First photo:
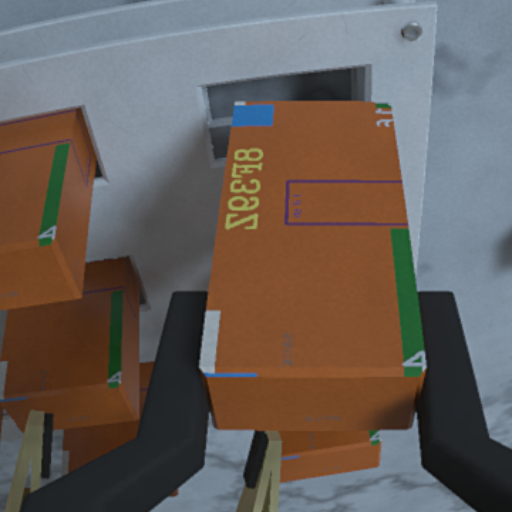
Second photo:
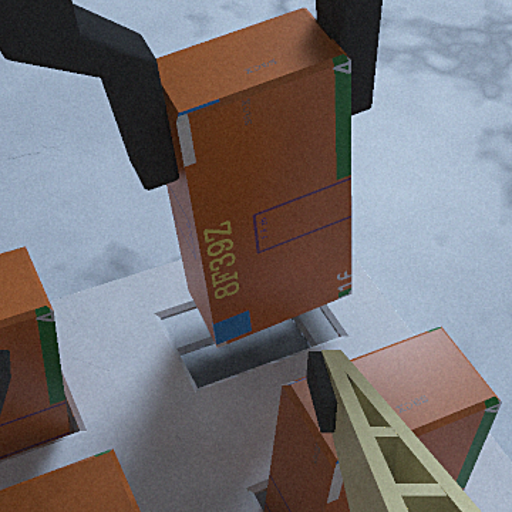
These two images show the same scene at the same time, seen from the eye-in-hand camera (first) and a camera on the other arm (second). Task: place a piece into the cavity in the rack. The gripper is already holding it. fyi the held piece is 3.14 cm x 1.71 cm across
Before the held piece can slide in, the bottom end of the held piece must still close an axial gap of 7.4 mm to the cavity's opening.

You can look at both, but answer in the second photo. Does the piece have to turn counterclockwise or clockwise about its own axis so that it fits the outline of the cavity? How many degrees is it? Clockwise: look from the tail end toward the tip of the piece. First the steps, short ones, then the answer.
Across its tip, its midline runs from (207, 319) to (329, 270)
Matched to the cavity, that would run from (208, 321) to (327, 268)
So it's rolled about 3° clockwise
Answer: counterclockwise, 3 degrees
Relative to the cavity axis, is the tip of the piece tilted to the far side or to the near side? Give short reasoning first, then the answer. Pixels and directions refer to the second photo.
If it were straight, the piece would be seen about 41° from end-on
It's seen about 37° from end-on
Its tail end leans 41 - 37 = 4° to the near side, so its tip points to the far side
Answer: far side
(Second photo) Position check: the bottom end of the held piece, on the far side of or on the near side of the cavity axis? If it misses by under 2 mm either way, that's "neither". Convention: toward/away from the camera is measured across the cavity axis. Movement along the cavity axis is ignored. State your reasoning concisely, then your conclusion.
The second photo: tip at (269, 294), cavity at (250, 324)
The first photo: tip at (312, 131), cavity at (287, 117)
Let g be the gap along the axis, d the offset away from the second photo's camera, and s the offset to the right in the second photo
s ≈ 3.4 mm
In the second photo it looks 6.9 mm out along the axis: 0.63 g + 0.78 d - 0.01 s = 6.9
In the first photo it looks 4.1 mm out along the axis: 0.59 g - 0.64 d + 0.49 s = 4.1
Solving: g = 7.3 mm, d = 3.0 mm
Answer: far side
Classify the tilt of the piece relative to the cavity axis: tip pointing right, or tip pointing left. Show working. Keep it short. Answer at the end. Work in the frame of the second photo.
Tip at (269, 294)
50 mm back along its center line: (251, 127)
If it were straight, that would be at (289, 117)
The difference has a component of 36.6 px left
At about 5.52 px/mm, that's 36.6 / 5.52 = 6.6 mm
Its tail end leans asin(6.6 / 50) = 8° that way, so its tip points right
Answer: right
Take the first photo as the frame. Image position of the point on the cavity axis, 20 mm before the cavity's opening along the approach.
(300, 175)
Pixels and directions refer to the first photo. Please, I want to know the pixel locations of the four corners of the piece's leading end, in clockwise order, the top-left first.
(240, 102), (385, 102), (380, 160), (245, 160)
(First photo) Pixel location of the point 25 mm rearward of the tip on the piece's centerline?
(312, 212)
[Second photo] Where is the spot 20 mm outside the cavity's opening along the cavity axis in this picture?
(256, 264)
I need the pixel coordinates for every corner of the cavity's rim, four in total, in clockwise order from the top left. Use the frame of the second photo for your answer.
(160, 315), (297, 269), (341, 333), (197, 385)
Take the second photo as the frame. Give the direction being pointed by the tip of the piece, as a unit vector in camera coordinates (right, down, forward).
[0.13, 0.68, 0.72]
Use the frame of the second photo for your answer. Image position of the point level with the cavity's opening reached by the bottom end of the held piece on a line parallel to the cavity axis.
(266, 316)
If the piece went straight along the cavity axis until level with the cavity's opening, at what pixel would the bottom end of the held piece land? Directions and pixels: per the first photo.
(307, 112)
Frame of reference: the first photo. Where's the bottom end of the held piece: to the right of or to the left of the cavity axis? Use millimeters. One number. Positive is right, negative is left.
4.5
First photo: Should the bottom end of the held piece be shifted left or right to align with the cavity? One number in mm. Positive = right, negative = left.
-4.5
